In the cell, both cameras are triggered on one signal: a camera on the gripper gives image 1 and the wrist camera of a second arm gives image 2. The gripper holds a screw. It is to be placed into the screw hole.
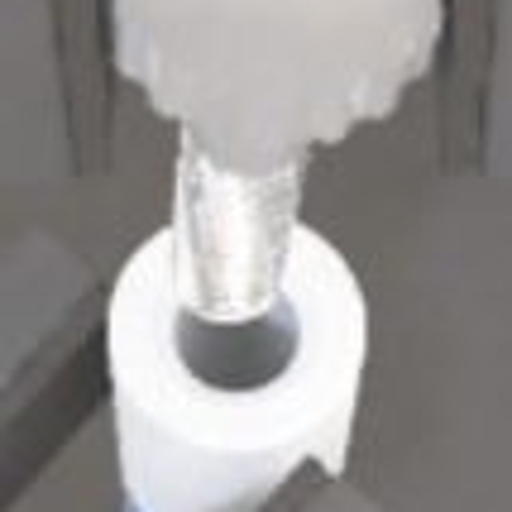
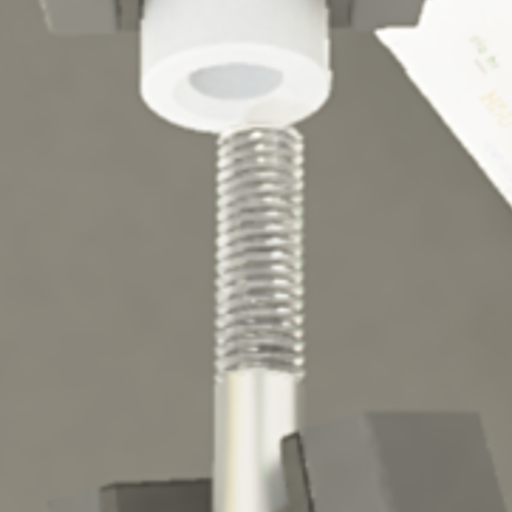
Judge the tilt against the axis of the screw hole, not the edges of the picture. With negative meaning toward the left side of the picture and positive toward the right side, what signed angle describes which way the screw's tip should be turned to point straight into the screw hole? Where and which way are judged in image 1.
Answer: +3°
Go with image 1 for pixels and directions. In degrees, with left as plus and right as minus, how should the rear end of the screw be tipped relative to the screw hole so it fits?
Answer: +3°
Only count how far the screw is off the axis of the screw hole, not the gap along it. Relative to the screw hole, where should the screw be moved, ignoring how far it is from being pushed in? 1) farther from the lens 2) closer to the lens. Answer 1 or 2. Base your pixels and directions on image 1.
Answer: 2
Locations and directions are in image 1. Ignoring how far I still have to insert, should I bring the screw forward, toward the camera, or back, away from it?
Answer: I should bring it forward.
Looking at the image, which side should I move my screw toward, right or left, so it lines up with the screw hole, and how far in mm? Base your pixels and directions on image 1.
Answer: Right, 1 mm
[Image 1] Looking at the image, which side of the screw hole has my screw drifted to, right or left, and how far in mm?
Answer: Left, 1 mm
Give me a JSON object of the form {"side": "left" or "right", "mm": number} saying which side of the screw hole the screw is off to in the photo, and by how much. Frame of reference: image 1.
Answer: {"side": "left", "mm": 1}
